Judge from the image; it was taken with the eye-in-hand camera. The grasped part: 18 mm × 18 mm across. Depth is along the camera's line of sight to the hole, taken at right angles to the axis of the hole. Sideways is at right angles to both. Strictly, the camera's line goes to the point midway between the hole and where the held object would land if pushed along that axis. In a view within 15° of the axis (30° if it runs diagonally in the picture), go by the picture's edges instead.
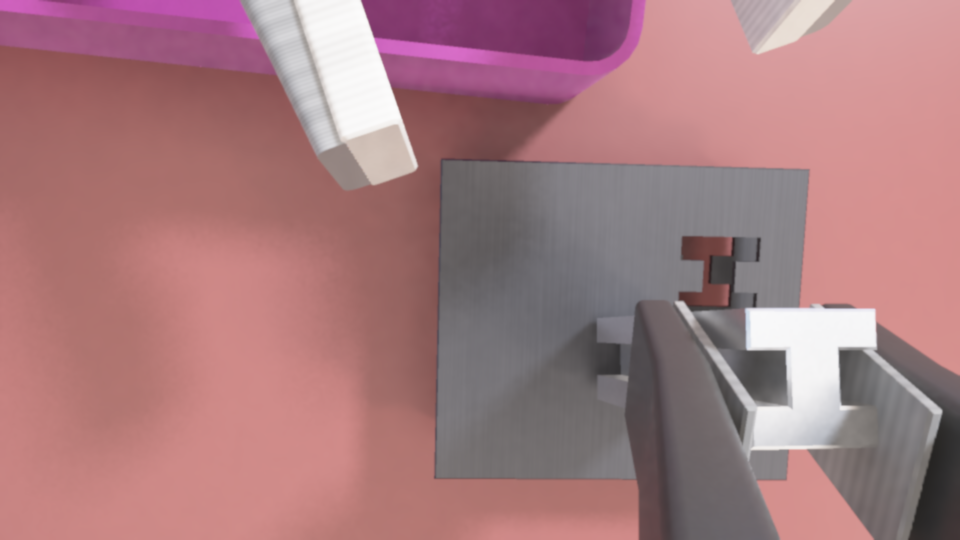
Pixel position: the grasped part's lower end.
[635, 358]
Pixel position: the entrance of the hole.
[719, 276]
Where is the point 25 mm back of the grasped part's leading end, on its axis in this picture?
[678, 363]
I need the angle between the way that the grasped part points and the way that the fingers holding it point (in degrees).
25
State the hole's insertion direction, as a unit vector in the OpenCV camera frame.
[-0.05, -0.11, 0.99]
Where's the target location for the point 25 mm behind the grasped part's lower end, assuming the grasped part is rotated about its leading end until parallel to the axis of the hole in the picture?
[670, 388]
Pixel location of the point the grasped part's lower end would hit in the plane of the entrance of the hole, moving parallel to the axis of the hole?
[633, 356]
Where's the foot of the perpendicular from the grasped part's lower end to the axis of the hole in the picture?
[722, 278]
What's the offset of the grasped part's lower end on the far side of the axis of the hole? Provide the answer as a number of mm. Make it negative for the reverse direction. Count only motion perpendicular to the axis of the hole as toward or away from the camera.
-8.3
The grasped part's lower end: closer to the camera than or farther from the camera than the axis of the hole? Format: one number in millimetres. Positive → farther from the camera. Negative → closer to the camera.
-8.3
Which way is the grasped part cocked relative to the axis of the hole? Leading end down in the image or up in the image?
down
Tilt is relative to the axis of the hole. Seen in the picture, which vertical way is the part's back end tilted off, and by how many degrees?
Up, 11°
